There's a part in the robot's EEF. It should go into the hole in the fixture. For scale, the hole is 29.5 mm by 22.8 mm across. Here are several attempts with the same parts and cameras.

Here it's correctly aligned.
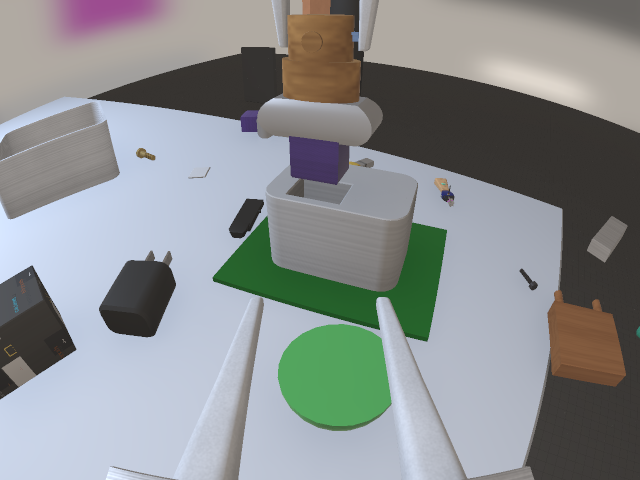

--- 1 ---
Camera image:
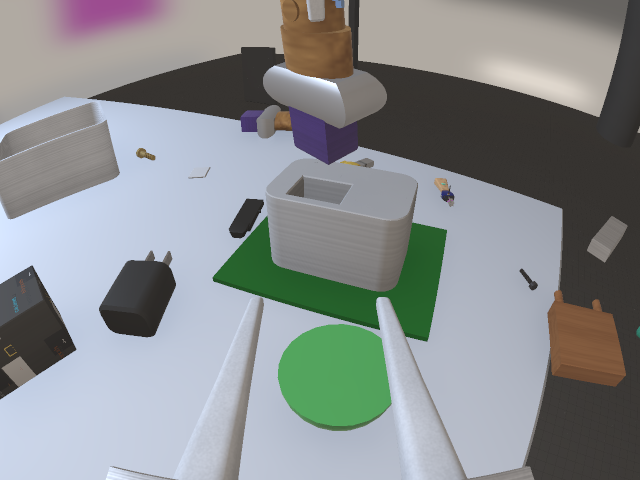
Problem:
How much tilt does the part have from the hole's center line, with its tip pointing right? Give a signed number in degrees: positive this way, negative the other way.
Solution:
5.1
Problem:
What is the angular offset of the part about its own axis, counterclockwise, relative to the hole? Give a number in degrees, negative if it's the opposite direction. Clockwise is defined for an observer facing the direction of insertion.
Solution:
-29.2
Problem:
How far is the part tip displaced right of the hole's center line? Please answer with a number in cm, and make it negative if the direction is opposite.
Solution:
0.3

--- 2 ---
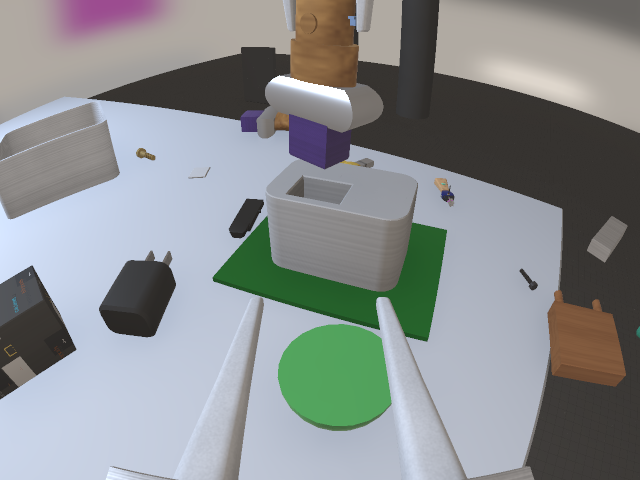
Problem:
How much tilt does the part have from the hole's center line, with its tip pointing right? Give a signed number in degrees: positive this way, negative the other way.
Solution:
-2.1
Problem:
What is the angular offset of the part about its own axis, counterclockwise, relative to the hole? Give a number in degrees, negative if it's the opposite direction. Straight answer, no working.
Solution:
-21.6
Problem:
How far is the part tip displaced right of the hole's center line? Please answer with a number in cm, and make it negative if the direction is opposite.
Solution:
-0.1

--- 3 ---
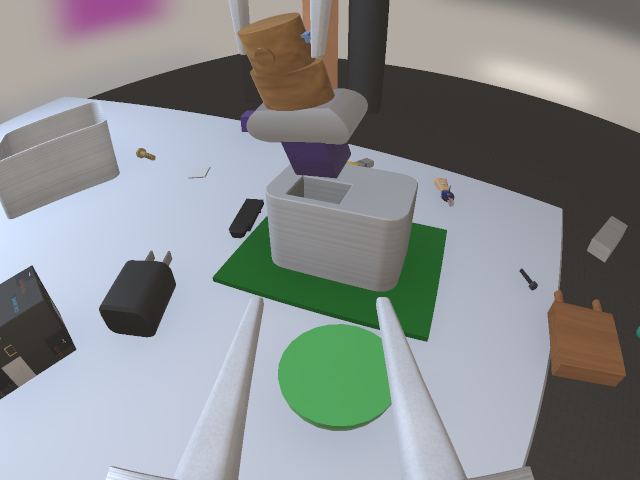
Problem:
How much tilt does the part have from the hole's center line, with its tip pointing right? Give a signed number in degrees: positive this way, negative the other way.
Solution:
17.1
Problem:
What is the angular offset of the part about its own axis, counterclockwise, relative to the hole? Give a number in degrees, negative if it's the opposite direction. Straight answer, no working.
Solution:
-7.7
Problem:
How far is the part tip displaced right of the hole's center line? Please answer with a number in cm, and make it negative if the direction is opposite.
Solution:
0.2
